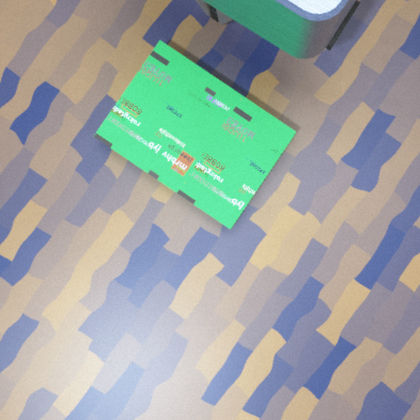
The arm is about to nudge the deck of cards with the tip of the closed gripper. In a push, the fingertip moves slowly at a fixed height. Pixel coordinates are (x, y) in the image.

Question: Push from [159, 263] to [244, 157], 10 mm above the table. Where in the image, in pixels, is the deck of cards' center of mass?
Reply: [196, 136]

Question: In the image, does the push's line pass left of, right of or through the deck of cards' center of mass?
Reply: Right of it

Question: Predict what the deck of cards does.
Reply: It slides, and turns counterclockwise by about 35° (seen from above).
